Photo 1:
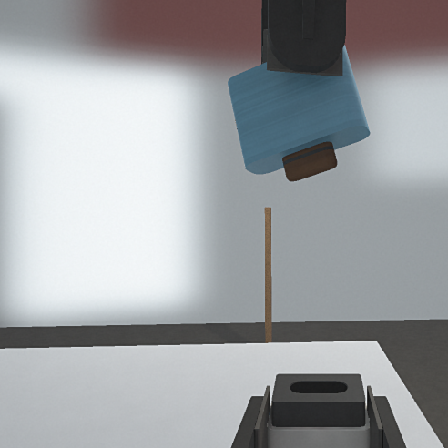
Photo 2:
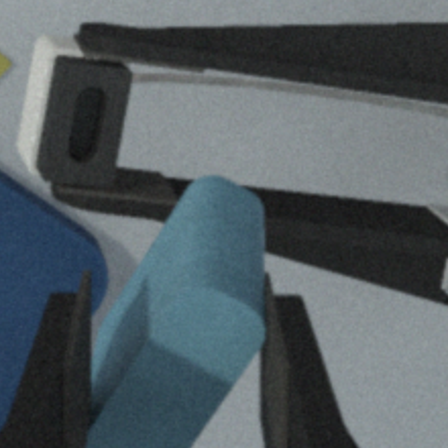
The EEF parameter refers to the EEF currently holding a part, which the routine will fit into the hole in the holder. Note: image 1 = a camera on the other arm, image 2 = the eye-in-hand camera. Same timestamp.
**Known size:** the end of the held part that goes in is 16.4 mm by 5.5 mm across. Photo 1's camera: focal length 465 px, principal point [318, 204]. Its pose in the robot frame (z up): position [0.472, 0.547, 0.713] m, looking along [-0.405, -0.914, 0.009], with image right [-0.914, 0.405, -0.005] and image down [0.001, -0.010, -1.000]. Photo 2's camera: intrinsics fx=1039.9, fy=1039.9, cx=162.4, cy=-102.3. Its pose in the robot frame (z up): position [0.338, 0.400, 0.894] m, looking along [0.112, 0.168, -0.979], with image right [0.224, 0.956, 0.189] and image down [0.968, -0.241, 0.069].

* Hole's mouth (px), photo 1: [318, 386]
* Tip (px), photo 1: [312, 172]
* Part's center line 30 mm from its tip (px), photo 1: [290, 84]
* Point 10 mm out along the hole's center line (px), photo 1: [318, 356]
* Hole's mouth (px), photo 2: [88, 125]
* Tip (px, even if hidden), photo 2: [182, 251]
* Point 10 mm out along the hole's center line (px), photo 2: [99, 138]
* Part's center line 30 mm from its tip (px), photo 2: [167, 371]
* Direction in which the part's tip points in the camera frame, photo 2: [0.09, -0.25, 0.96]
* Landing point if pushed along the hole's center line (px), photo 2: [86, 133]
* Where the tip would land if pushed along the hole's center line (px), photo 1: [312, 386]
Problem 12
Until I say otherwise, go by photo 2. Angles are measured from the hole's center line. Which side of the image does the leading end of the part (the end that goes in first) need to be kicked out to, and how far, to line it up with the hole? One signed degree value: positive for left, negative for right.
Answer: 23°
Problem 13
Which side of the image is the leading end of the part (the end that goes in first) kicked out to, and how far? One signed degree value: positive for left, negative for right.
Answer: -23°
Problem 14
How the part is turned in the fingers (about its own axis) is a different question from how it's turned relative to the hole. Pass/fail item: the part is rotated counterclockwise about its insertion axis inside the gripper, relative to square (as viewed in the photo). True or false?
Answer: False
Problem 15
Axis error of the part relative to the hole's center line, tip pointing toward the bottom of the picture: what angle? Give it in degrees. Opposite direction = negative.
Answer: -9
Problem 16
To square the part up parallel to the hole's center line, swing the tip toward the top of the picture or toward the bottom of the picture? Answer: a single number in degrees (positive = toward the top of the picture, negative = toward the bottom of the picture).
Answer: -9
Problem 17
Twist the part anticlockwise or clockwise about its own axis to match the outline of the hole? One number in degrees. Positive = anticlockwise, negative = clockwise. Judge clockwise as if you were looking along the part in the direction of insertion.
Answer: +17
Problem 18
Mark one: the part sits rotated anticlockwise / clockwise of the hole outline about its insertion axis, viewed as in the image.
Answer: clockwise
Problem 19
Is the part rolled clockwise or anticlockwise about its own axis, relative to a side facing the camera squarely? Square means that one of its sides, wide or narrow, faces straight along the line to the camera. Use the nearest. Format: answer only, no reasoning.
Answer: Clockwise
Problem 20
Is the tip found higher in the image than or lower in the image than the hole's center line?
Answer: Lower
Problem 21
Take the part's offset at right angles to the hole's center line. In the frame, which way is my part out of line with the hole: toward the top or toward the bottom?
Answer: bottom
